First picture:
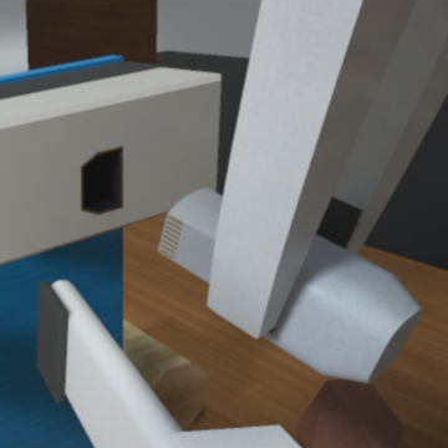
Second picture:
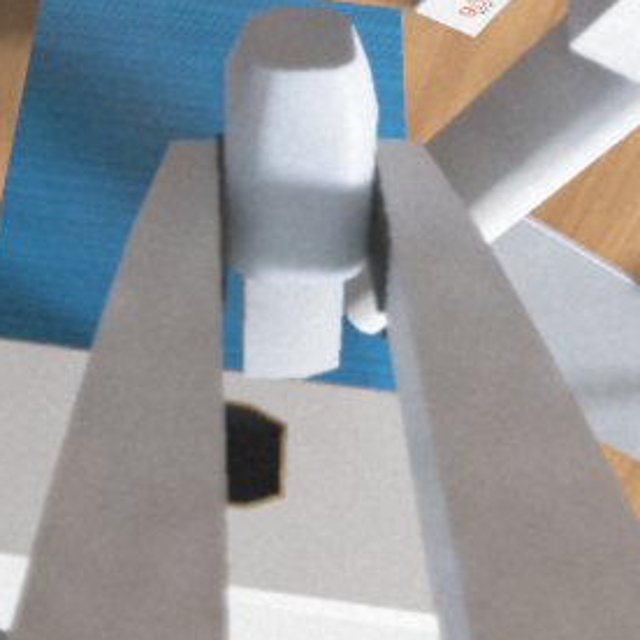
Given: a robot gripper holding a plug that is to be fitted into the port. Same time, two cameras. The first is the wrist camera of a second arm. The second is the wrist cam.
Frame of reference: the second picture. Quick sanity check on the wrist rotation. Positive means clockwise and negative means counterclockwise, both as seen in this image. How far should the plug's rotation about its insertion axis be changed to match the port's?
3°

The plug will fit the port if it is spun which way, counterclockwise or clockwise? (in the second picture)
clockwise

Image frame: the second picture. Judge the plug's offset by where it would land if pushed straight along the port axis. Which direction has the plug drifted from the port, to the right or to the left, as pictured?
It has drifted to the right.

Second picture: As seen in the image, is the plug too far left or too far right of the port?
Too far right

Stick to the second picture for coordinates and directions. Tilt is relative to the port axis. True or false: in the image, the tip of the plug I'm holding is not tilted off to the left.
True

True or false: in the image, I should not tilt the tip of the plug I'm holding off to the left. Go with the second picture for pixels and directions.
False

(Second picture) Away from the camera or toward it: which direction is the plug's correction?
Toward the camera.

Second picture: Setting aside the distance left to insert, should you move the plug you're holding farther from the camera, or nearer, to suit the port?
Nearer

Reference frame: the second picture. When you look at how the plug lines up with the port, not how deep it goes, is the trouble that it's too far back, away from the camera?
Yes

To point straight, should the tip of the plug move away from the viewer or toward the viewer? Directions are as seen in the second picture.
away
